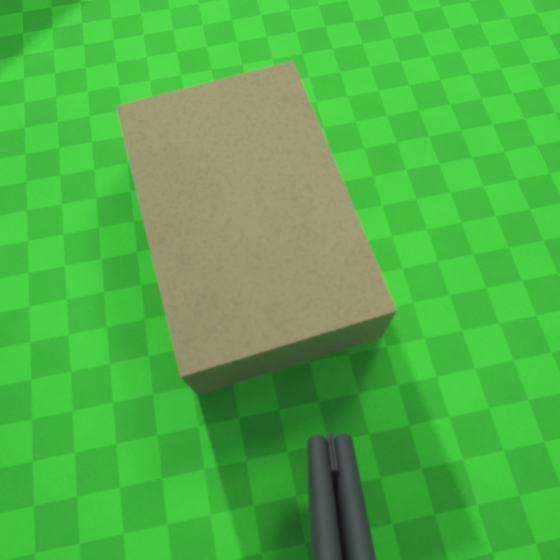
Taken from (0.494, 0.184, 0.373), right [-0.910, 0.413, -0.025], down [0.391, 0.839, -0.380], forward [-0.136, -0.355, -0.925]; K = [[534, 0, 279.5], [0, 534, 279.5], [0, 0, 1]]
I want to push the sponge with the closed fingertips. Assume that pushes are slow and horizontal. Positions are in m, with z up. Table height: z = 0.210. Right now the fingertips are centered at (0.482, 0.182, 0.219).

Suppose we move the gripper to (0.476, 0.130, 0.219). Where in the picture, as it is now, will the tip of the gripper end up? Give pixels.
(274, 299)

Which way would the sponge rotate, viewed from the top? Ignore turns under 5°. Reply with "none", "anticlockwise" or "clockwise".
none

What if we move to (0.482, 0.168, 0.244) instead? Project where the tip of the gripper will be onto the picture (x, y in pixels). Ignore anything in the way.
(312, 410)
